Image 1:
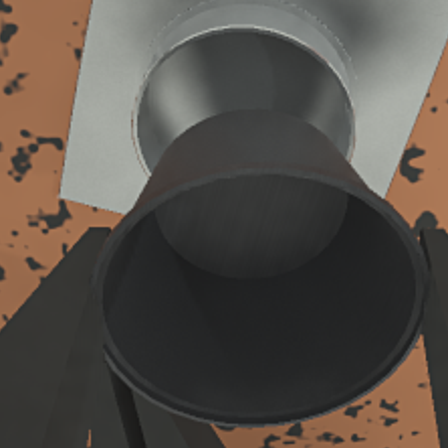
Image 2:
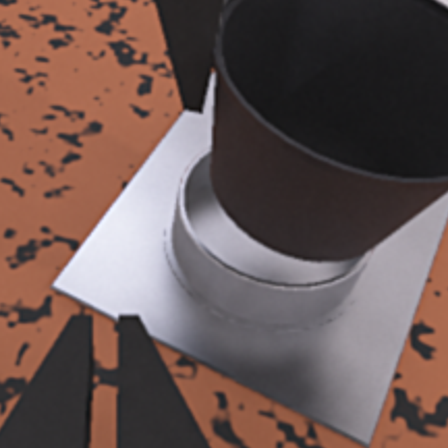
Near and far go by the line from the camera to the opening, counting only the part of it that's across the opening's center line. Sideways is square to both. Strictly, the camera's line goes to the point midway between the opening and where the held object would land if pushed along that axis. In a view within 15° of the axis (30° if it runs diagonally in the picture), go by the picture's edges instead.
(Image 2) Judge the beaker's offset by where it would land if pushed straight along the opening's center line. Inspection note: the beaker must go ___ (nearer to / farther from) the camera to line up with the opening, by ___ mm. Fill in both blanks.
Farther from, 7.4 mm
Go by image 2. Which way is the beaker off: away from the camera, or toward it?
toward
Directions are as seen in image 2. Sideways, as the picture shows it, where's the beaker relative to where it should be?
Too far right
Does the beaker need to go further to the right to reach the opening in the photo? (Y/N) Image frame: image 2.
N
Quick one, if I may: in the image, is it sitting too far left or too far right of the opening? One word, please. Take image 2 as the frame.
right
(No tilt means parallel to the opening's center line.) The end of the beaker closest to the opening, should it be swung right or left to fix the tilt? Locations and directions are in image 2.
It should be swung right.
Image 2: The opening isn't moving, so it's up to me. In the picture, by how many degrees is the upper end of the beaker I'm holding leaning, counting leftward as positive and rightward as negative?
-5°
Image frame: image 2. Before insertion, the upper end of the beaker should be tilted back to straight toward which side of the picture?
Left
